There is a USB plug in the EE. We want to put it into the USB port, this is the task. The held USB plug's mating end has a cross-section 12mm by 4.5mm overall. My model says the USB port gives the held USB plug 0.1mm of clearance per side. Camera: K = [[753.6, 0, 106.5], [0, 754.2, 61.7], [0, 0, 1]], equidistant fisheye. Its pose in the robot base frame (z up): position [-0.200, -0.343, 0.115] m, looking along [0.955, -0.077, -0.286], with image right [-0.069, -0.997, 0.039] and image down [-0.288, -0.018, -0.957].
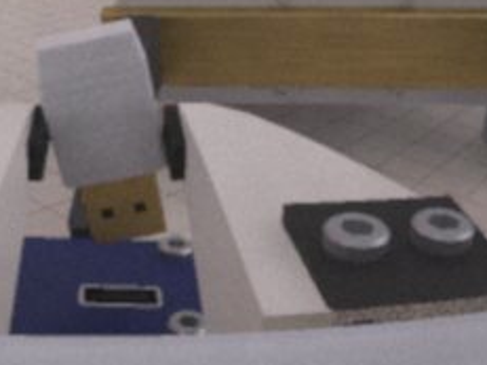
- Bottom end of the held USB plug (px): (130, 233)
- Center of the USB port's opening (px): (120, 296)
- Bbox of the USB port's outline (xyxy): [82, 286, 158, 305]
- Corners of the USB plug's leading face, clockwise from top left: (95, 233), (165, 219), (167, 233), (94, 246)
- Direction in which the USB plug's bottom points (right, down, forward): [0.21, 0.93, 0.29]
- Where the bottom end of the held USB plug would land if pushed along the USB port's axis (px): (127, 279)
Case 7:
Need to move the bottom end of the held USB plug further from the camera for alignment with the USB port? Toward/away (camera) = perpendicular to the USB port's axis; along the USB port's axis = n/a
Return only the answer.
No
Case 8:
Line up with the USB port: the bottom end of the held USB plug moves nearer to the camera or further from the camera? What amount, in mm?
5 mm nearer
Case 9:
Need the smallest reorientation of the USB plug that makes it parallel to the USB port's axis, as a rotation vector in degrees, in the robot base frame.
[15, 0, 0]
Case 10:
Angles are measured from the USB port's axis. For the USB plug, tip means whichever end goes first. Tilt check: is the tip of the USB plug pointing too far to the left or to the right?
right
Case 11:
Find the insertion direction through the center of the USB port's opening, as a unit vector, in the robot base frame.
[0.00, 0.00, -1.00]
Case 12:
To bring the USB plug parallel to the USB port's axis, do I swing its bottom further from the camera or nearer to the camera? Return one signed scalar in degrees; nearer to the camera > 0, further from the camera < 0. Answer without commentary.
1
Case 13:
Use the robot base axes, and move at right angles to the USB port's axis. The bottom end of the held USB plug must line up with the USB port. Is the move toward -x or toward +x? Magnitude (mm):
5 mm -x
